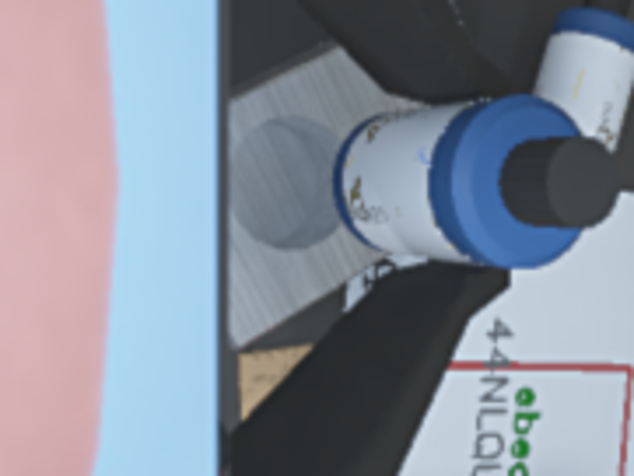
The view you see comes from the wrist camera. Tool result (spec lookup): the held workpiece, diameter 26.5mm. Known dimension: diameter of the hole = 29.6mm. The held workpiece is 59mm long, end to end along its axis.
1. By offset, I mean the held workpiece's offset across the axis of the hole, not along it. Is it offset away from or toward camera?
Away

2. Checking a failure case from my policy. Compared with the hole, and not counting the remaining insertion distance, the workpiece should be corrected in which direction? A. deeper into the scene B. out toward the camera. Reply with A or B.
B
